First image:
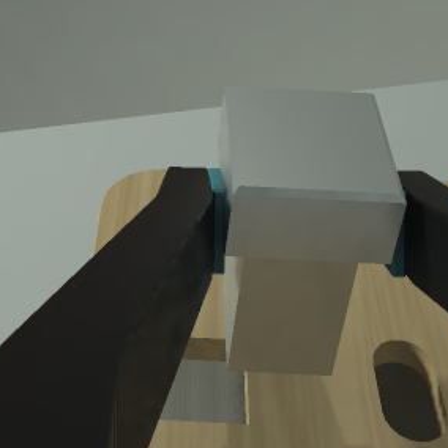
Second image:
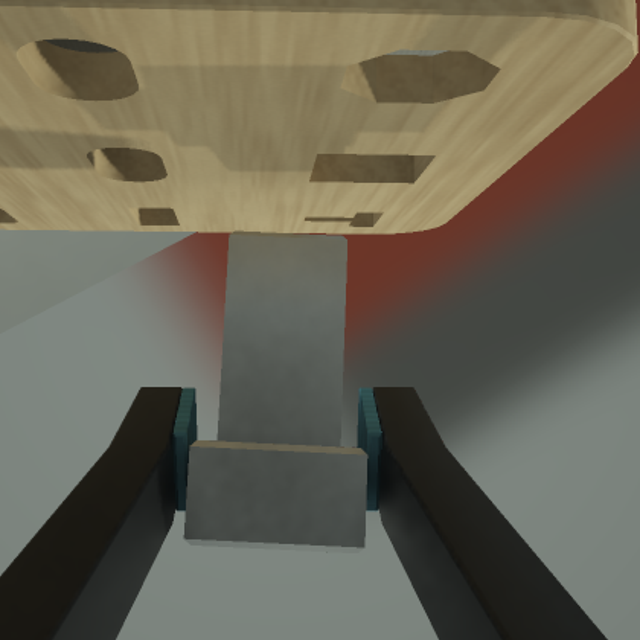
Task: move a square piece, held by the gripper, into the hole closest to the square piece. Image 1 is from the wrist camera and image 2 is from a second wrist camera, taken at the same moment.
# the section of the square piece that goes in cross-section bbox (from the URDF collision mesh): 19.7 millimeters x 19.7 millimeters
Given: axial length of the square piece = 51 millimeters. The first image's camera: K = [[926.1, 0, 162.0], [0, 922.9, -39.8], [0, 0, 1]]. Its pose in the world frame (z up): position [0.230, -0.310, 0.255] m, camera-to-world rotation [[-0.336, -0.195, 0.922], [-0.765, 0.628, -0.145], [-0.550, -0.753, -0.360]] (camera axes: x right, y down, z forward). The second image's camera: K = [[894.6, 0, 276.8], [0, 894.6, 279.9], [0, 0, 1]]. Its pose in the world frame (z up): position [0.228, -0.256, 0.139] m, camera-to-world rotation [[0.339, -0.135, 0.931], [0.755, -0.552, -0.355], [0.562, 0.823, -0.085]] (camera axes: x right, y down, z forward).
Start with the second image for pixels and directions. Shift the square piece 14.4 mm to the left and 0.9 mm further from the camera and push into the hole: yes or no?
No. That move goes the wrong way. Tilt the square piece's tail end 2 degrees to the right and 3 degrees further from the camera, pivoting on its tip. Move the square piece 14.4 mm to the right and 0.9 mm further from the camera. Then guide it straight in.
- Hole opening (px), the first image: (198, 377)
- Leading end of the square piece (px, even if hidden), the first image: (273, 332)
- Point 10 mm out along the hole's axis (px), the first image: (200, 343)
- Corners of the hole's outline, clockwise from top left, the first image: (151, 335), (245, 340), (249, 424), (146, 419)
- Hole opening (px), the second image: (368, 169)
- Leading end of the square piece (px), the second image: (287, 244)
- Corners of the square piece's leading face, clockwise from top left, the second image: (234, 230), (342, 235), (335, 257), (239, 253)
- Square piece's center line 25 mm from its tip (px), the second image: (281, 386)
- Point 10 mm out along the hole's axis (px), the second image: (369, 224)
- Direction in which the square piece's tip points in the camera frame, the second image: [0.05, -0.98, 0.18]
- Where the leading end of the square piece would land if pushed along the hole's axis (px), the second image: (288, 168)
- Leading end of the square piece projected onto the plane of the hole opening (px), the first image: (268, 379)

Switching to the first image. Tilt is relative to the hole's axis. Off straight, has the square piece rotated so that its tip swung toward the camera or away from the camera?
Away from the camera

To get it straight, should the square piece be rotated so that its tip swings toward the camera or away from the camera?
Toward the camera
